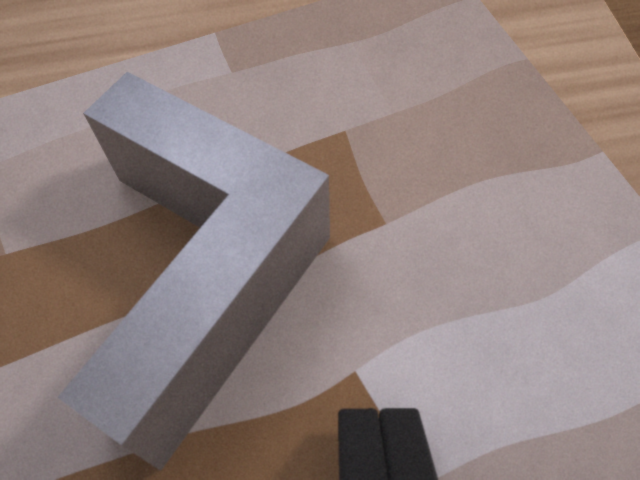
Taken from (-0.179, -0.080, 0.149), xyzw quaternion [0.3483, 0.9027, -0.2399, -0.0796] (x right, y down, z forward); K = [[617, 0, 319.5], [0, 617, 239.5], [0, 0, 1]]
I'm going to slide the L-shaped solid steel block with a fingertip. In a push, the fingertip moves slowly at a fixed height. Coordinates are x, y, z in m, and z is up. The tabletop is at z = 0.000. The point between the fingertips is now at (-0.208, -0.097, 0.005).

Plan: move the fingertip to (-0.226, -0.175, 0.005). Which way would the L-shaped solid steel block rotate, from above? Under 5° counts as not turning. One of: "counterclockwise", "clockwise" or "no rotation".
counterclockwise

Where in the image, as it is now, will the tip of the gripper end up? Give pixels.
(230, 177)

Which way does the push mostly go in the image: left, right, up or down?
up
